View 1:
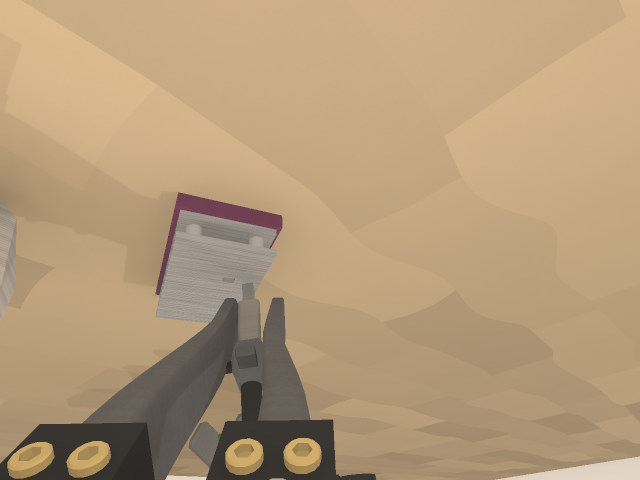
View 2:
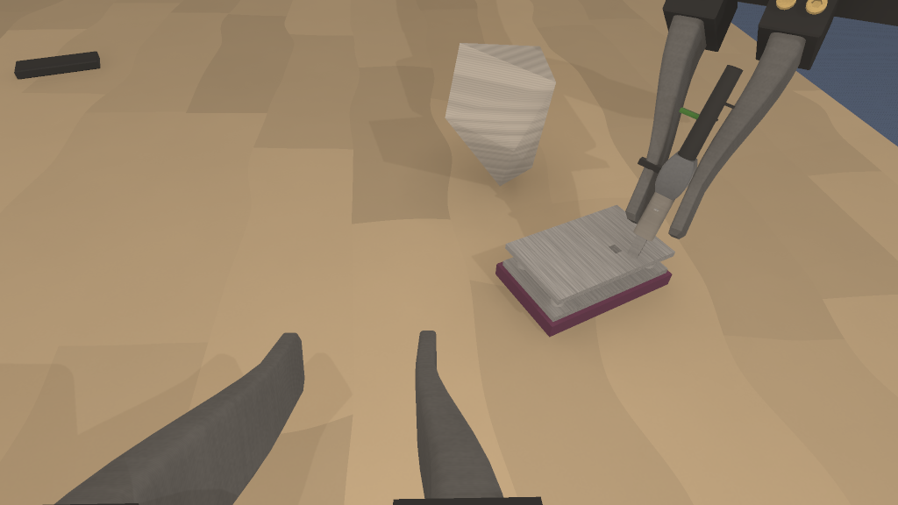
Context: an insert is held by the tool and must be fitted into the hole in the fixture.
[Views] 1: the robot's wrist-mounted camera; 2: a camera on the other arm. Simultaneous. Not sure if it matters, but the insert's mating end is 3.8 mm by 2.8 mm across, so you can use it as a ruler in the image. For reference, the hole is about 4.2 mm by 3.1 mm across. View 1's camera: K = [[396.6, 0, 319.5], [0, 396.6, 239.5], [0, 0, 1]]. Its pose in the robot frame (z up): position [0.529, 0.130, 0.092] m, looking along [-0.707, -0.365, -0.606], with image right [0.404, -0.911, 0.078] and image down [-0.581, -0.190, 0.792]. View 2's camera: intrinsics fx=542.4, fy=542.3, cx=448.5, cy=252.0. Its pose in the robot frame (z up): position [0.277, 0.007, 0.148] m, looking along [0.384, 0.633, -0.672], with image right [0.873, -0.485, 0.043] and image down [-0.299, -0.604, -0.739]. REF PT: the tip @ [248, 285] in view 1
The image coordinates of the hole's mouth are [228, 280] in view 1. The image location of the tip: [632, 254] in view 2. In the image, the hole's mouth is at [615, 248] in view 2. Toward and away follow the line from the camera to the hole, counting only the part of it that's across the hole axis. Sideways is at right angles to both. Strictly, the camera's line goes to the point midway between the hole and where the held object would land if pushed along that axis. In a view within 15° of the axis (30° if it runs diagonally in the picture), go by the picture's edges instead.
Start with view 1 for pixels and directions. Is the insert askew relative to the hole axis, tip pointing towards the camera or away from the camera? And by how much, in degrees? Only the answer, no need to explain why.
Away, 14 degrees
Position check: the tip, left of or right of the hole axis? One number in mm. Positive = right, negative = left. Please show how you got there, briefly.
Tip at [248, 285], hole at [228, 280]
Gap along the axis ≈ 2.0 mm
Pushed straight in, it lands at [248, 280]
Its miss has a component of 20.1 px right
Scale that way ≈ 2.88 px/mm
Offset = 20.1 / 2.88 = 7.0 mm
So: 7.0
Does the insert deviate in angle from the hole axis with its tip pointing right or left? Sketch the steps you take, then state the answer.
Tip at [248, 285]
30 mm back along its center line: [250, 357]
If it were straight, that would be at [245, 369]
The difference has a component of 4.1 px right
At about 3.37 px/mm, that's 4.1 / 3.37 = 1.2 mm
Its tail end leans asin(1.2 / 30) = 2° that way, so its tip points left
So: Left
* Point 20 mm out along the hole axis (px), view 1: [224, 333]
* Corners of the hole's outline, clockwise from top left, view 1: [223, 276], [235, 278], [233, 283], [221, 281]
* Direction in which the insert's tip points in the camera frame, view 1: [-0.16, -0.62, 0.77]
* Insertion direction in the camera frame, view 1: [-0.08, -0.79, 0.61]
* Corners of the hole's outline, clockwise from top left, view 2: [608, 246], [614, 244], [622, 251], [615, 253]
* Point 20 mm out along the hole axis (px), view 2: [629, 205]
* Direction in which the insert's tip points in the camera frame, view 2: [-0.25, 0.80, 0.54]
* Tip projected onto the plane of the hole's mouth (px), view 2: [631, 258]
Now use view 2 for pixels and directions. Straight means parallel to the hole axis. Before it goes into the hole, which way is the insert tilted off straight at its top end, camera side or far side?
Far side
